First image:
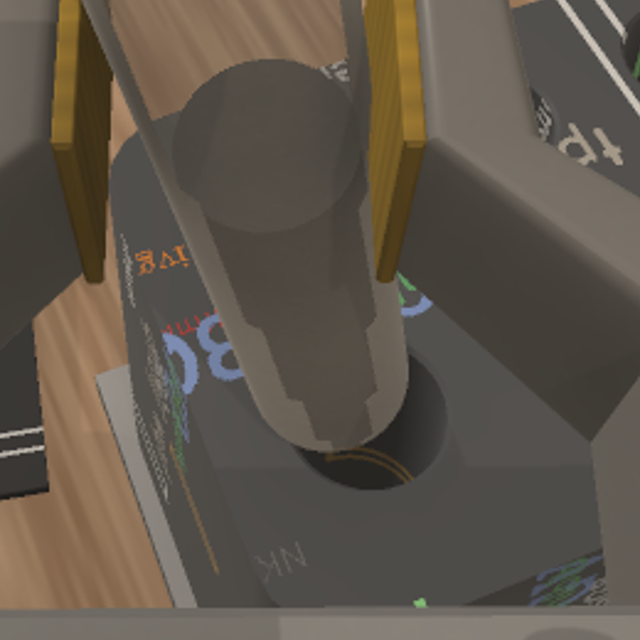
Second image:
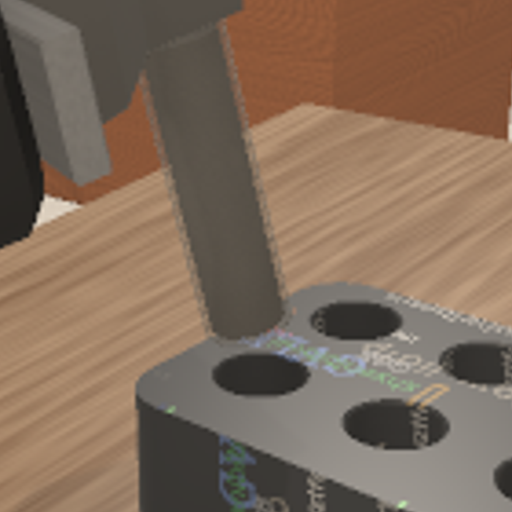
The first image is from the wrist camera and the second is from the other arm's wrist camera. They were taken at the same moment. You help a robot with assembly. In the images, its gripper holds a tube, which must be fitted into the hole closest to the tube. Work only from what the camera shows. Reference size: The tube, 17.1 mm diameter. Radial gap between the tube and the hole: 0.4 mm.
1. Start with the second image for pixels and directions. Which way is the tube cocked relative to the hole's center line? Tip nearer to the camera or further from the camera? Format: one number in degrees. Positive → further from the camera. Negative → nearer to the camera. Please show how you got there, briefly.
If it were straight, the tube would be seen about 64° from end-on
It's seen about 66° from end-on
Its top leans 66 - 64 = 2° further from the camera, so its tip points nearer to the camera
So: -2
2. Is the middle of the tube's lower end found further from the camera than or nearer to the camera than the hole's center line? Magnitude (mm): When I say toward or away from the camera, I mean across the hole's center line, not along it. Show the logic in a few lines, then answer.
The second image: tip at [249, 327], hole at [260, 374]
The first image: tip at [329, 373], hole at [367, 410]
Let g be the gap along the axis, d the offset away from the second image's camera, and s the offset to the right in the second image
s ≈ -2.2 mm
In the second image it looks 9.1 mm out along the axis: 0.89 g + 0.46 d = 9.1
In the first image it looks -4.5 mm across the axis (right is positive): -0.94 d + 0.35 s = -4.5
Solving: g = 8.2 mm, d = 4.0 mm
So: Further, 4.0 mm
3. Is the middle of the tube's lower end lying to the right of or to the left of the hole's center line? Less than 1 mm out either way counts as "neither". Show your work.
Tip at [249, 327], hole at [260, 374]
Gap along the axis ≈ 8.2 mm
Pushed straight in, it lands at [249, 364]
Its miss has a component of 11.3 px to the left
Scale that way ≈ 5.15 px/mm
Offset = 11.3 / 5.15 = 2.2 mm
So: Left
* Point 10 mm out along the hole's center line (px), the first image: [373, 366]
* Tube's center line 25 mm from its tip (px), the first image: [307, 293]
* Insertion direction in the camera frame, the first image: [0.01, 0.69, 0.73]
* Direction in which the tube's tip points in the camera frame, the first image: [0.14, 0.53, 0.83]
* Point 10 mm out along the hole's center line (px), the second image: [261, 328]
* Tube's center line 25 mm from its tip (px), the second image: [220, 208]
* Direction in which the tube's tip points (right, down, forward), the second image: [0.29, 0.84, 0.45]
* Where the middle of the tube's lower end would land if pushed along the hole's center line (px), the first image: [326, 409]
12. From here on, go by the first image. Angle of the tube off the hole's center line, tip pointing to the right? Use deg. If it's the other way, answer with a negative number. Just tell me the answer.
6
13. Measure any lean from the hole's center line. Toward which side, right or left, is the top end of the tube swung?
left
